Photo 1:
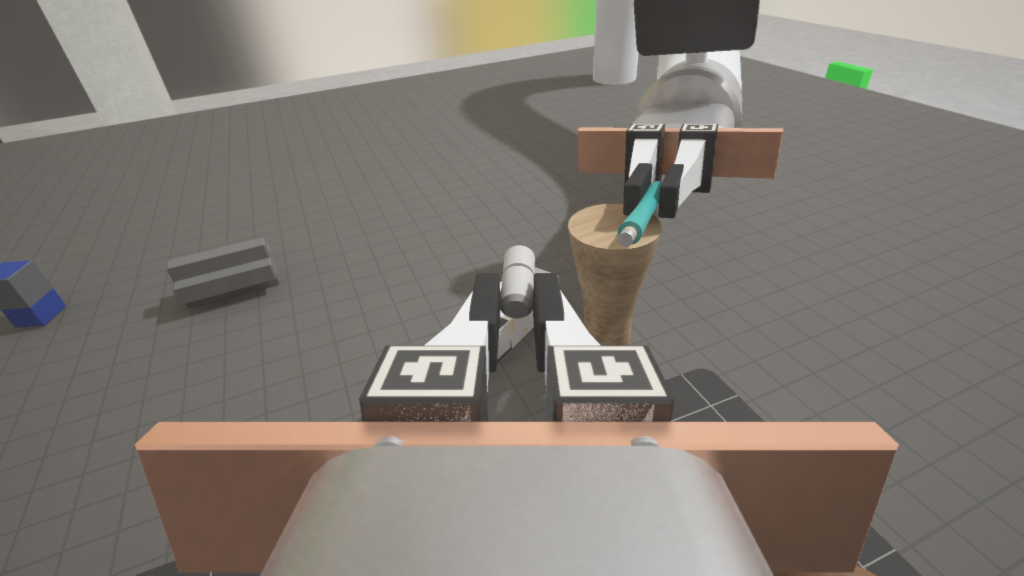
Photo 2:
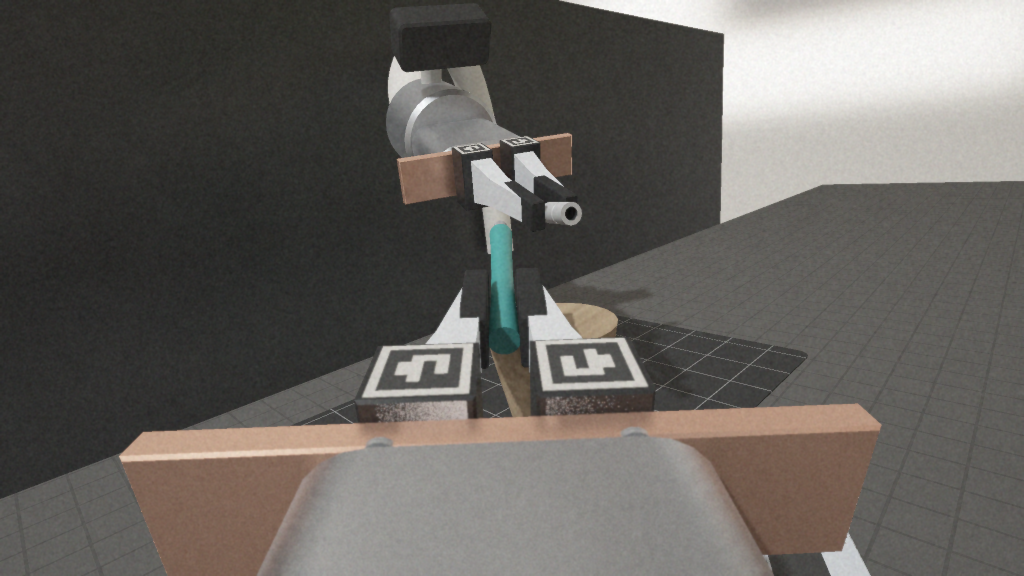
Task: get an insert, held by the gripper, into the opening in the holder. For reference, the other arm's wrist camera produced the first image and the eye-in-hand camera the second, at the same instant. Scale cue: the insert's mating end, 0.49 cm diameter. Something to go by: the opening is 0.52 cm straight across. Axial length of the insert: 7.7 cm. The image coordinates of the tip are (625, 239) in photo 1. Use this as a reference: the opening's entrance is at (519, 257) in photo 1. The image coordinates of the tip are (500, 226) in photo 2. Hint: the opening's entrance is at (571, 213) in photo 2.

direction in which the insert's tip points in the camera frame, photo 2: [-0.04, -0.49, 0.87]
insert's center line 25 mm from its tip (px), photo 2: (501, 253)
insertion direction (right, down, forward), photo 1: [-0.05, 0.66, -0.75]
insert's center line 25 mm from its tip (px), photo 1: (638, 219)
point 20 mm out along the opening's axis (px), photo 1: (522, 222)
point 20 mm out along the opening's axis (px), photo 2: (593, 214)
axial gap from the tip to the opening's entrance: 0.009 m
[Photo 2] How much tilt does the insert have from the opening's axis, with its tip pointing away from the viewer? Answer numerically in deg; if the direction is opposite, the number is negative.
15
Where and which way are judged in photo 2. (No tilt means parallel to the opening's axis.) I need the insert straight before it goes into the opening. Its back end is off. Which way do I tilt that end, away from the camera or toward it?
Away from the camera.
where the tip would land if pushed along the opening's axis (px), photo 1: (628, 257)
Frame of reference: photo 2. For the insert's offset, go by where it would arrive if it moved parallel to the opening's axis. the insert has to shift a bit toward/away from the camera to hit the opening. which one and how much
away, 33 mm
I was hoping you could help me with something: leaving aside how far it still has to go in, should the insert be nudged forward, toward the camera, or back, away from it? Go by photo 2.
back
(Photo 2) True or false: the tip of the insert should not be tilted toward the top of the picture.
True
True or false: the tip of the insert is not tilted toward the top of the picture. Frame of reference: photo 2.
False
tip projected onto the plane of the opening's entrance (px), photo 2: (493, 225)
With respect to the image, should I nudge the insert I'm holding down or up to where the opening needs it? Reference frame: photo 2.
up
